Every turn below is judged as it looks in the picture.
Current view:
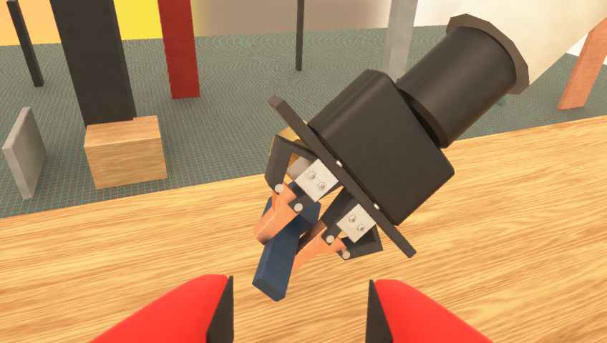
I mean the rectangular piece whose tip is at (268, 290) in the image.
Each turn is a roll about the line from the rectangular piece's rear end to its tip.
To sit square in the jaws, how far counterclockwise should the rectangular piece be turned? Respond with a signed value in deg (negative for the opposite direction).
-6
